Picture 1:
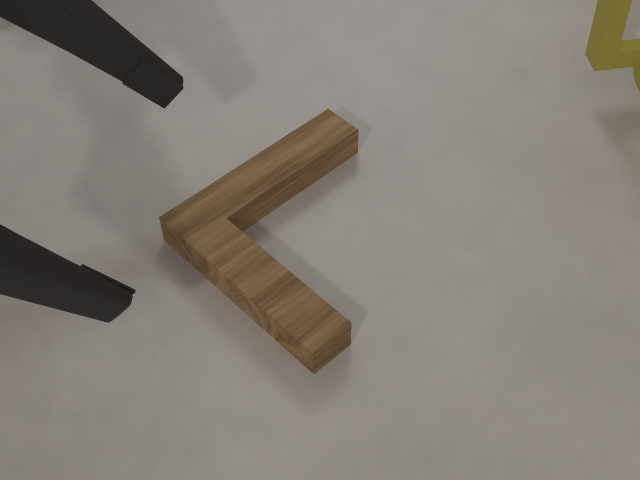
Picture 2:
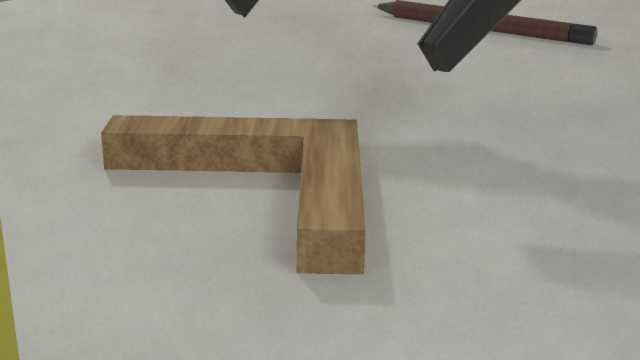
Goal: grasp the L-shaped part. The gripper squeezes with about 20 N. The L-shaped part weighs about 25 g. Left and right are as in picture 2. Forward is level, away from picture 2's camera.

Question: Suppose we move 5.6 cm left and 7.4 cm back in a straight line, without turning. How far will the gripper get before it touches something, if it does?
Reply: All the way
